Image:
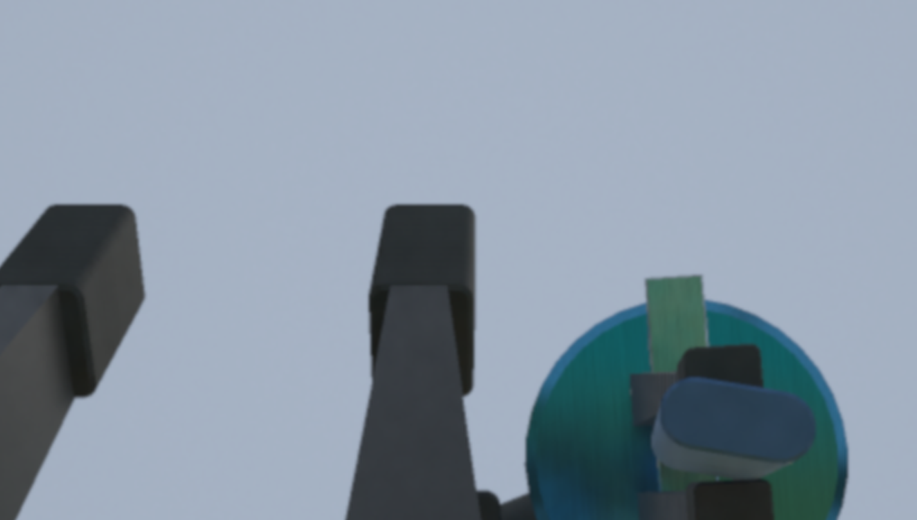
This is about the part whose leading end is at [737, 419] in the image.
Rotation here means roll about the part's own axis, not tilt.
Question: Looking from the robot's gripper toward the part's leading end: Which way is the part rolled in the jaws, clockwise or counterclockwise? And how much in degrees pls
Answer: 13° counterclockwise
